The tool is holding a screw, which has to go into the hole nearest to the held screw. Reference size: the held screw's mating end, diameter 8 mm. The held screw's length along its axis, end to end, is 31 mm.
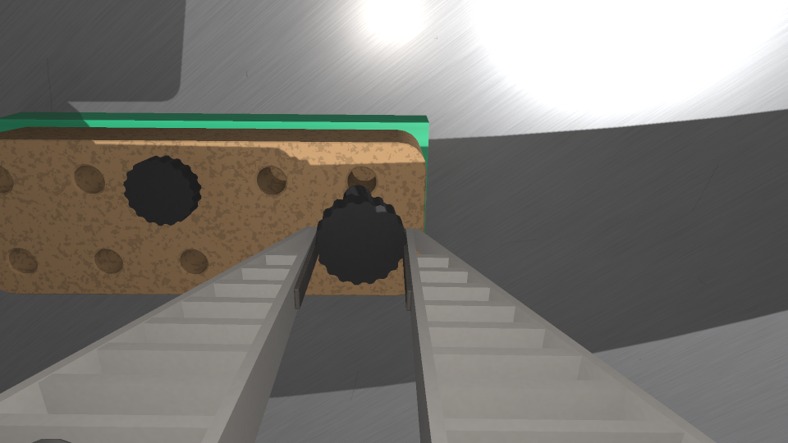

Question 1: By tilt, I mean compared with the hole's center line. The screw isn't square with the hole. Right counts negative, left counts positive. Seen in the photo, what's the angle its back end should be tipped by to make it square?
5°
